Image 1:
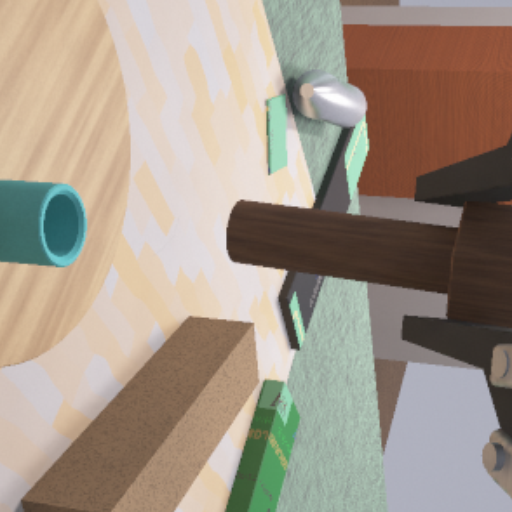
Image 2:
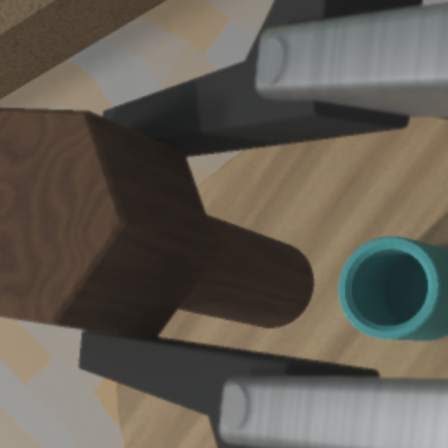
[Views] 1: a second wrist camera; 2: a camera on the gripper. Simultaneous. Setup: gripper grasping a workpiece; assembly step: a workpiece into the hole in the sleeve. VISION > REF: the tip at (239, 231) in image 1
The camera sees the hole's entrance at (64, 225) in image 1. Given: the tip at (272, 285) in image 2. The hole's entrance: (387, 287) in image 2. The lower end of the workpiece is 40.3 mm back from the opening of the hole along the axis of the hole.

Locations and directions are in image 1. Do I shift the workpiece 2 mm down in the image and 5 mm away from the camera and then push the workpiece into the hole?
No. That move goes the wrong way. Swing the workpiece's tail end 3° up in the image, pivoting on its tip. Move the workpiece 2 mm down in the image and 5 mm toward the camera. Then push it straight in.

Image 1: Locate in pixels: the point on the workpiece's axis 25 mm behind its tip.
(346, 246)

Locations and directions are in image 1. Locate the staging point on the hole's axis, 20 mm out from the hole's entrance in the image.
(144, 232)

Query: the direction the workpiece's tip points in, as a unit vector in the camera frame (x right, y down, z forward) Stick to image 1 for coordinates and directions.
[-0.96, -0.16, 0.24]

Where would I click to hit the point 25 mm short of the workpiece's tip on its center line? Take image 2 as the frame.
(205, 265)

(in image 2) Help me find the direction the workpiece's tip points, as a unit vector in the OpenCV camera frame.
[0.57, 0.05, 0.82]

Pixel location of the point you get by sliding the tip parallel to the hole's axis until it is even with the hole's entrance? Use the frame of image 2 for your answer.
(359, 296)

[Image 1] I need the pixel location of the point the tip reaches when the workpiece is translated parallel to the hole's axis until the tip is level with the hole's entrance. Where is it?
(77, 219)
